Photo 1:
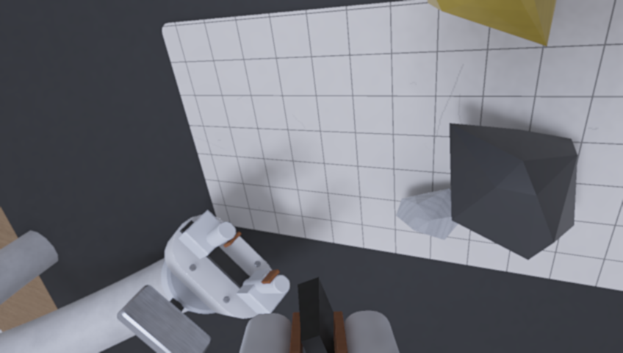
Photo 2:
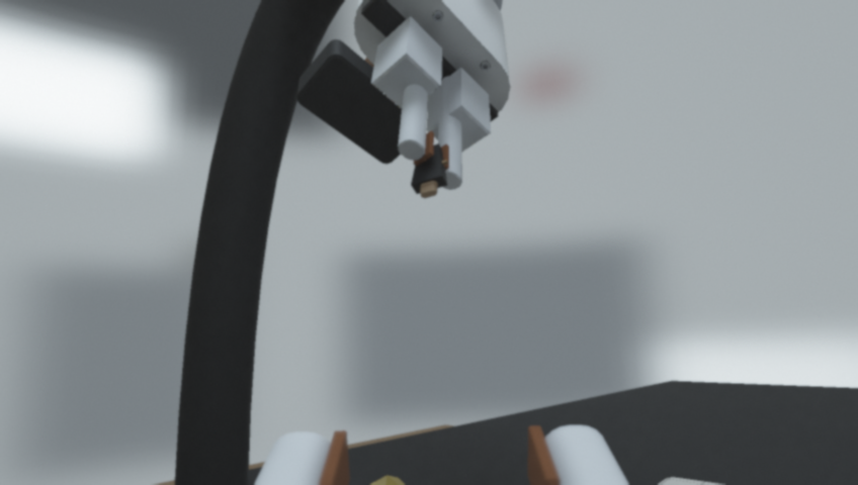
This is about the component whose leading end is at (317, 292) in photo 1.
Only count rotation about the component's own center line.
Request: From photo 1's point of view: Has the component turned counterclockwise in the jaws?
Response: Yes
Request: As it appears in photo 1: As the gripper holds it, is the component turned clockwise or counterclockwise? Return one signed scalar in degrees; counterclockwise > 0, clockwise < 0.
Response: 19.8
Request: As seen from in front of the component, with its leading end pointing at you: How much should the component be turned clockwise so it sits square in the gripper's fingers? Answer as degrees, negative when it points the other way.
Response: -19.8
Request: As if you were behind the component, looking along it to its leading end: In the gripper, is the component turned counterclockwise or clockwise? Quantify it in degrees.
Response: Counterclockwise, 19.8°
